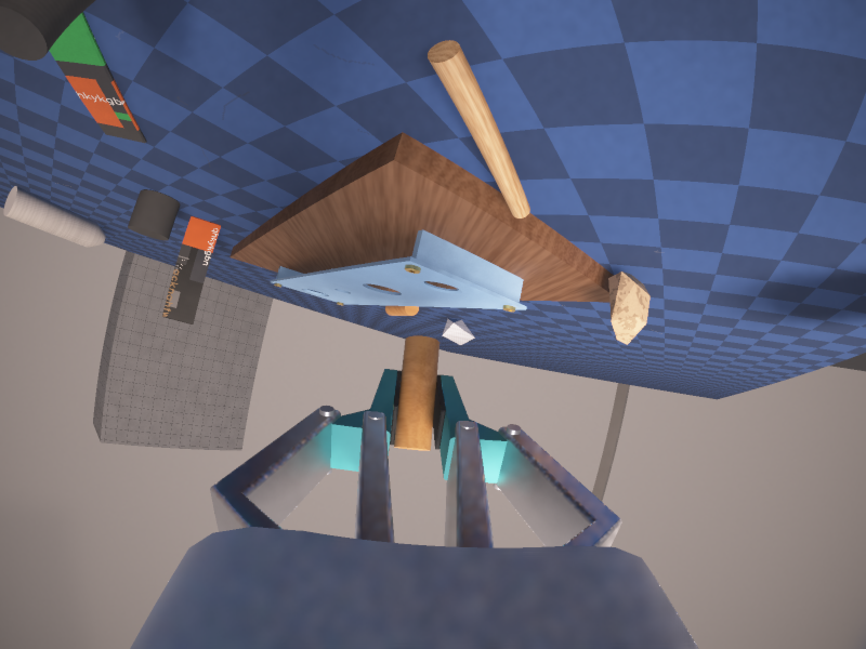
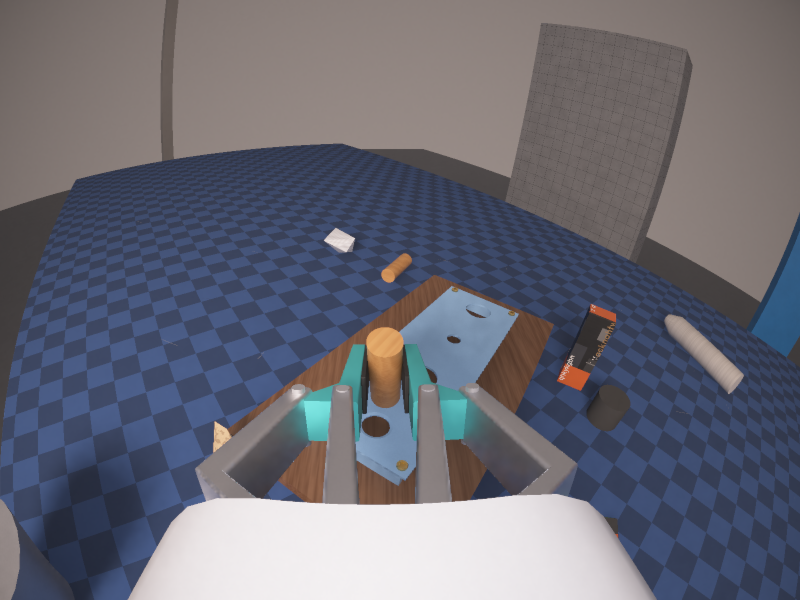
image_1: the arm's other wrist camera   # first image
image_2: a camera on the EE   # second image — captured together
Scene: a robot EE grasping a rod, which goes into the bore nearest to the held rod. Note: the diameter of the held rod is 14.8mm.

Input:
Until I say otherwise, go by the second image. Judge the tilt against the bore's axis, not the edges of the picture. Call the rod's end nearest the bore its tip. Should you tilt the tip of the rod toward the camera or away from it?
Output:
toward

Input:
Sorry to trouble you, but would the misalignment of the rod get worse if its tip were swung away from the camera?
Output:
Yes

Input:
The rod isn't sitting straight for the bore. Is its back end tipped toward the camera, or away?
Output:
Toward

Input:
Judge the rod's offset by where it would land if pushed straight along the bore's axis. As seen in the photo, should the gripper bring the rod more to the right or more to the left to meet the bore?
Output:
It should bring it more to the left.

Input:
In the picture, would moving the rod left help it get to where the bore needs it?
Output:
Yes

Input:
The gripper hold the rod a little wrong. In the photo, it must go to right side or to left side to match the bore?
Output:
Left side

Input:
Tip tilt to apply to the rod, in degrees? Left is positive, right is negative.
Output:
+4°

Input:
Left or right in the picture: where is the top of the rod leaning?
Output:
Left

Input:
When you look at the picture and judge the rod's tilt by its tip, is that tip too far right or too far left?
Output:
The tip is too far right.
